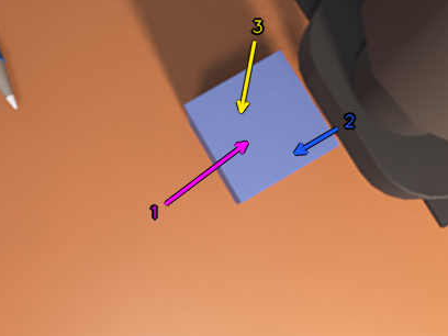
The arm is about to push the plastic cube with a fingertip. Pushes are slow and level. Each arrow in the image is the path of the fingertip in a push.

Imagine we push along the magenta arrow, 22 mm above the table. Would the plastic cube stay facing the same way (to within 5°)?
Yes
